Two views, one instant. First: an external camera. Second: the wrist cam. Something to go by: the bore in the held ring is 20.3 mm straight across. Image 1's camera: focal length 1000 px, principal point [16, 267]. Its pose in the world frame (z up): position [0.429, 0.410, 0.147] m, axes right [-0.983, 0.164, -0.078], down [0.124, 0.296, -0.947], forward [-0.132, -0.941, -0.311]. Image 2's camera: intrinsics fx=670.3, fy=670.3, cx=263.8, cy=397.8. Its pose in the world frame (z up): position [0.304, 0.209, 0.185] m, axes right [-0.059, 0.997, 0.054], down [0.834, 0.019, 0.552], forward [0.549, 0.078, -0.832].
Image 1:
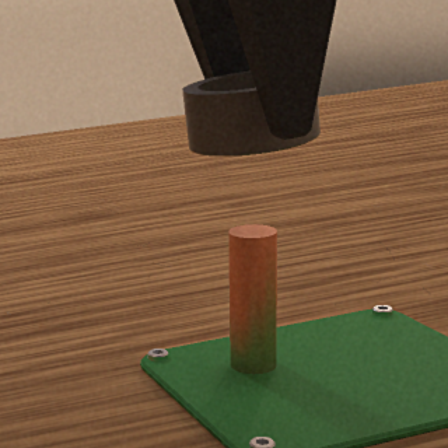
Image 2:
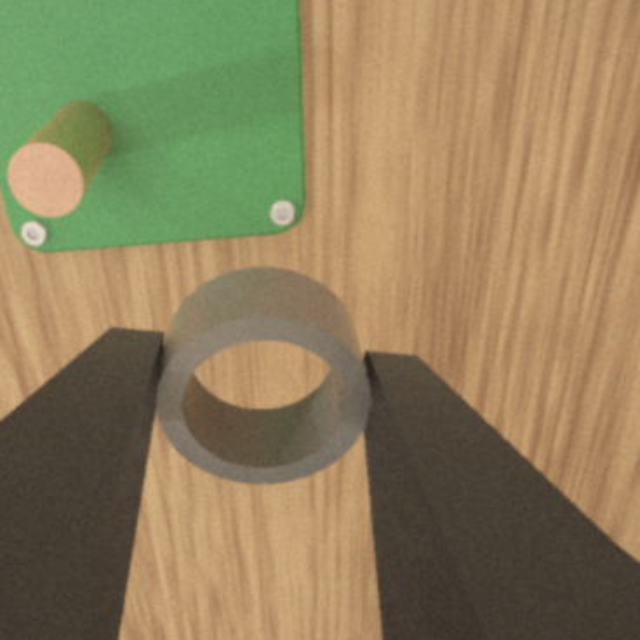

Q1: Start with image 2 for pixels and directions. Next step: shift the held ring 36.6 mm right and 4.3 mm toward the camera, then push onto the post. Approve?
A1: No. That move goes the wrong way. Tilt the held ring's back end 5° toward the camera, pivoting on its leading end. Move the held ring 36.6 mm left and 4.3 mm toward the camera. Then guide it straight on.
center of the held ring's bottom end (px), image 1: [253, 140]
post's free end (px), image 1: [252, 231]
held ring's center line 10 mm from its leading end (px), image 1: [249, 92]
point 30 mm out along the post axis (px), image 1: [252, 112]
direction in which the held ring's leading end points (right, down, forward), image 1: [0.16, 0.94, 0.30]
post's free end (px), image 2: [45, 181]
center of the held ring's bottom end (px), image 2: [261, 352]
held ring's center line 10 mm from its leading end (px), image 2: [263, 396]
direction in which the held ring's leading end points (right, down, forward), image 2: [-0.02, -0.62, 0.79]
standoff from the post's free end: 30.6 mm
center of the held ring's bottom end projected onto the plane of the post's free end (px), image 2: [253, 267]
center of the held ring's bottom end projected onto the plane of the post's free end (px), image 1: [254, 280]
